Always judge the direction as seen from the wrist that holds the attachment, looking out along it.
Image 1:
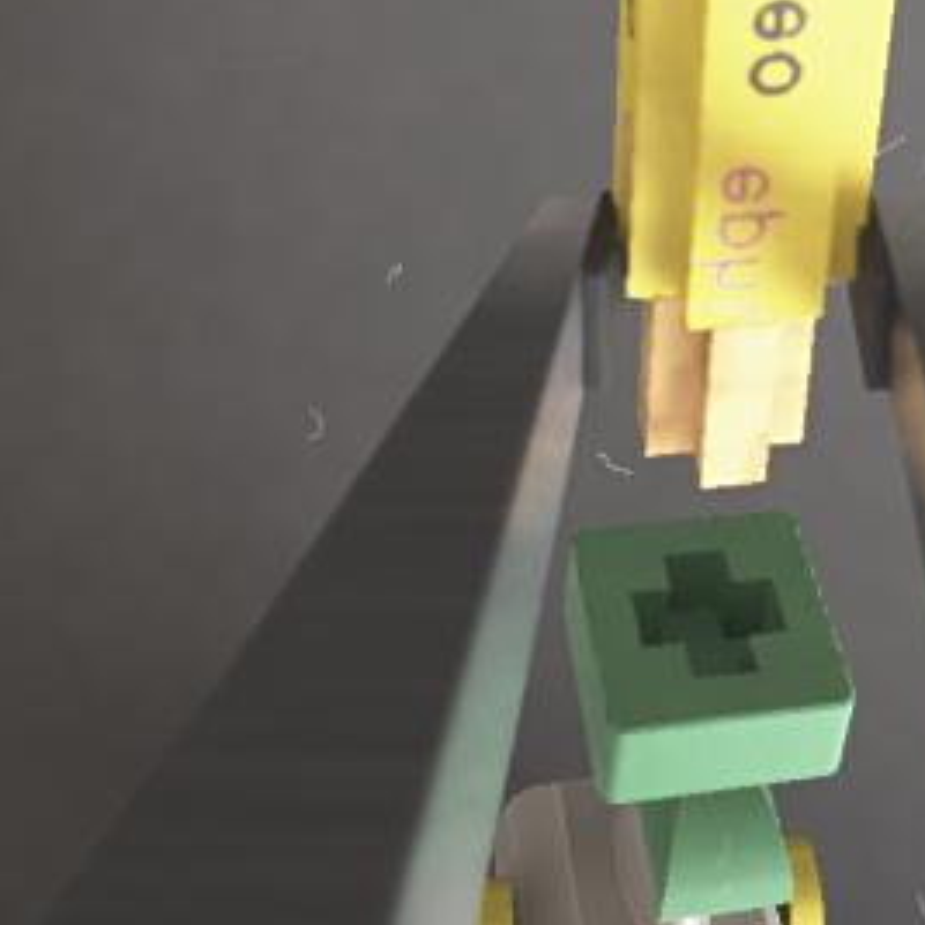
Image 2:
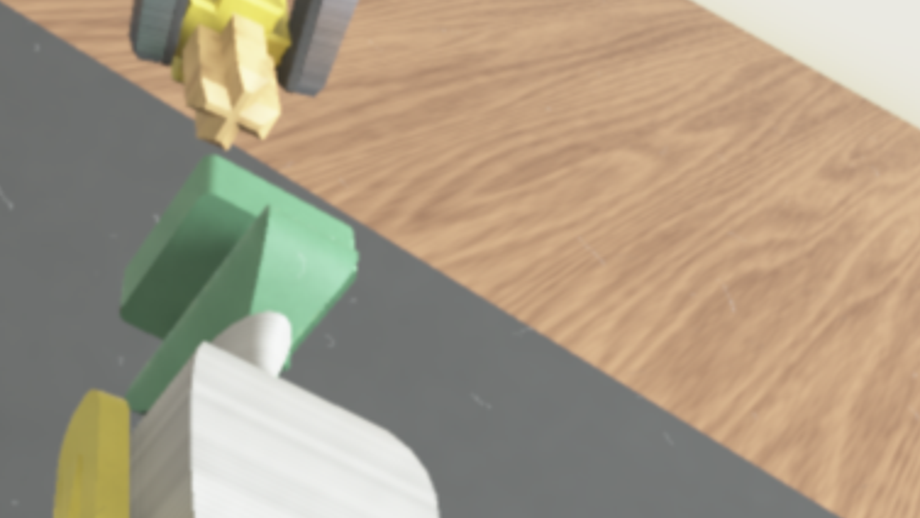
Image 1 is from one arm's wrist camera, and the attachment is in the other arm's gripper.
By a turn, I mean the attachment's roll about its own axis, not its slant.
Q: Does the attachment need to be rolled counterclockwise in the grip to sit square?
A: yes
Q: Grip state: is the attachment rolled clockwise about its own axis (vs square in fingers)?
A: yes
